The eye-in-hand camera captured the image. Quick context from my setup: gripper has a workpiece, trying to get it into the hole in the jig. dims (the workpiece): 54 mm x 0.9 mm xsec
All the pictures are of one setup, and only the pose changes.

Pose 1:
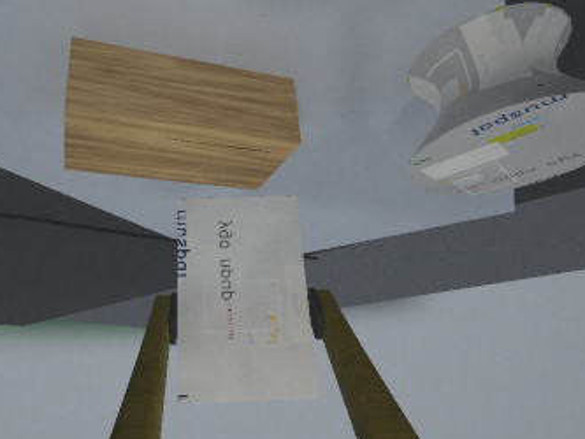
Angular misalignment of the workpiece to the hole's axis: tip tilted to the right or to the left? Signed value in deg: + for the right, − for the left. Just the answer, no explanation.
0.0
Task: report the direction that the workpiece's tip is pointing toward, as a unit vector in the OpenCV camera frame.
[-0.03, -0.93, 0.36]
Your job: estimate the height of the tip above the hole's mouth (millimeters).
29.8

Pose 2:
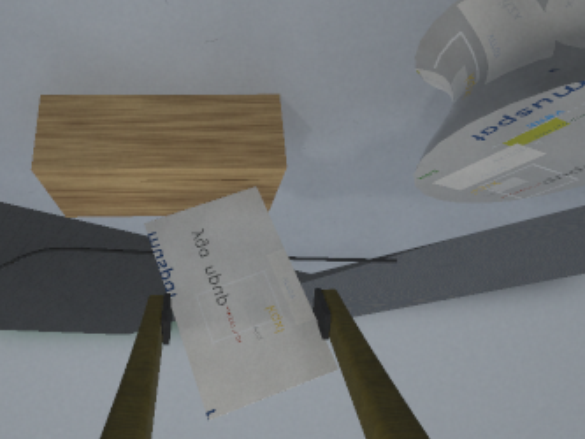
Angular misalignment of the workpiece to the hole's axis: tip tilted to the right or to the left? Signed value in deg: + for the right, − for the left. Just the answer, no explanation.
-18.0
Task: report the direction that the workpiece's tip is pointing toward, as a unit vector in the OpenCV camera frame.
[-0.34, -0.86, 0.37]
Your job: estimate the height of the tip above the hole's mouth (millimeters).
11.0

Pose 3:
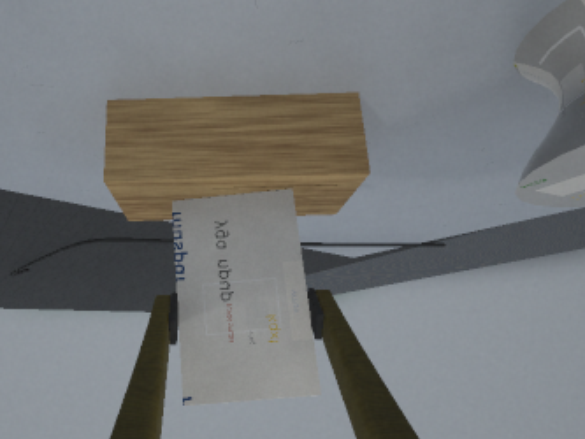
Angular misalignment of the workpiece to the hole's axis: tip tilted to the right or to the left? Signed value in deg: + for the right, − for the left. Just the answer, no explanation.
-2.7
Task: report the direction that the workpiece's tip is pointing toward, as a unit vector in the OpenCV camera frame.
[-0.08, -0.95, 0.29]
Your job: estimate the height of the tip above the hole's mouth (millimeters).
1.4

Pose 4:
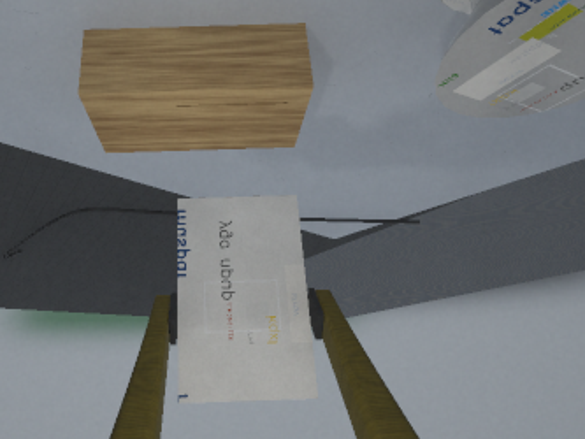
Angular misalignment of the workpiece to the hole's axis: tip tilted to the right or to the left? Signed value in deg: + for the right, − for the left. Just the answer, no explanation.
0.0
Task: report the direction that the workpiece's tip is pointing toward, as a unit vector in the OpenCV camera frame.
[-0.03, -0.94, 0.35]
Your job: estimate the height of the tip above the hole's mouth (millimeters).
49.6

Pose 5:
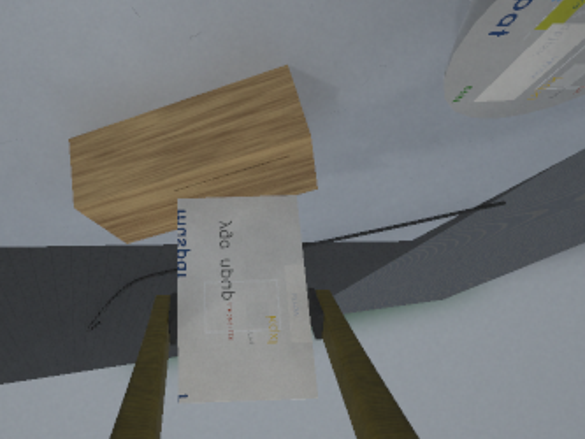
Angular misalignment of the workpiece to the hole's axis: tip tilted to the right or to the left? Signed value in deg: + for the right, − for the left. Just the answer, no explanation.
9.2
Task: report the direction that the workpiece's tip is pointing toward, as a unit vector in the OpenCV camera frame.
[-0.03, -0.94, 0.35]
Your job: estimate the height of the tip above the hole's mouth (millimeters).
10.0

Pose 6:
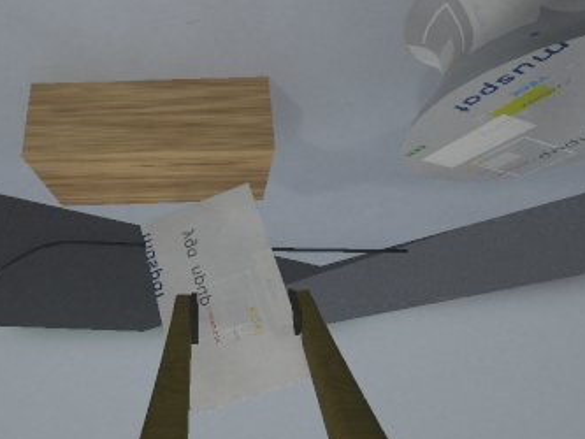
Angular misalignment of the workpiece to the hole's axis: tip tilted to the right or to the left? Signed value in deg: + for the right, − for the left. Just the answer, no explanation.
-13.1
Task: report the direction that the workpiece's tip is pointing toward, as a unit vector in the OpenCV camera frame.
[-0.26, -0.87, 0.41]
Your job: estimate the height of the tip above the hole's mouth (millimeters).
17.0

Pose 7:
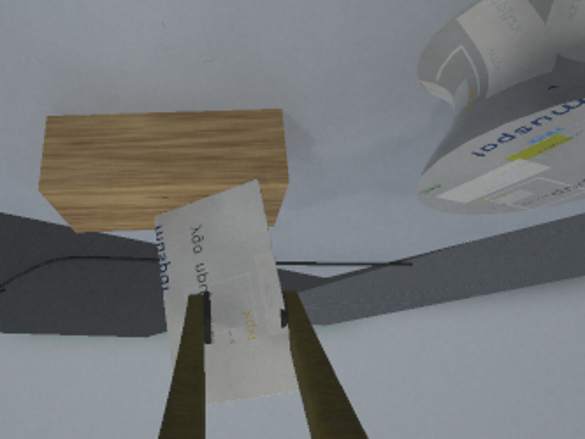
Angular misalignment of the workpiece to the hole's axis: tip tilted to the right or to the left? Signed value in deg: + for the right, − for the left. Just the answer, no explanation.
-7.0
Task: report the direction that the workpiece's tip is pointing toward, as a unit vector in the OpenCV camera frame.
[-0.15, -0.93, 0.34]
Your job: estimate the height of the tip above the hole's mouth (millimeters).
3.0

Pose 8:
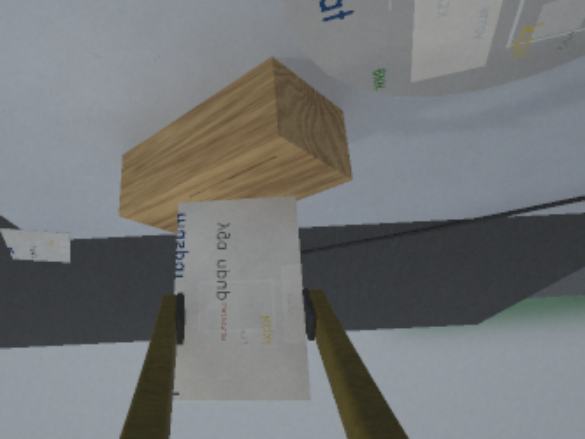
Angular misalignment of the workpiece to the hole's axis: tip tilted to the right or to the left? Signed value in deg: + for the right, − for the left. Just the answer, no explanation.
1.3
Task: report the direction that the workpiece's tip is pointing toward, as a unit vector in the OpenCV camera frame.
[0.01, -0.91, 0.40]
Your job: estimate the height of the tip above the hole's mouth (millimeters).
8.6
